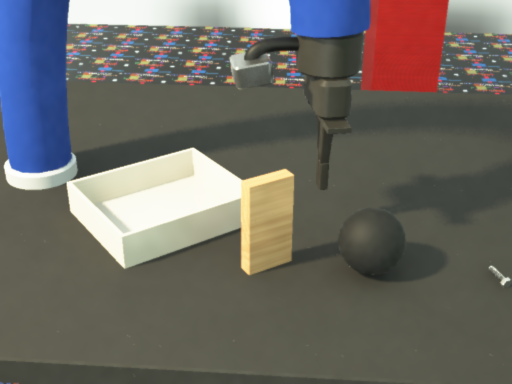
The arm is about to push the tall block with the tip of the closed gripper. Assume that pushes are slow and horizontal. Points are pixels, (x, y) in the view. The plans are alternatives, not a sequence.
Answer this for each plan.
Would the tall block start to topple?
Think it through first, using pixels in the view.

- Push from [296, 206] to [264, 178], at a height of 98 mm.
Center of mass: [267, 222]
The push is 98 mm up, and the edge of the base is 8 mm past the center of mass.
Tipping takes table friction over about 0.1, and most tables have more.
Answer: Yes.

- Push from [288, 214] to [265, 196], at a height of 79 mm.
Center of mass: [267, 222]
The push is 79 mm up, and the edge of the base is 8 mm past the center of mass.
Tipping takes table friction over about 0.1, and most tables have more.
Answer: Yes.
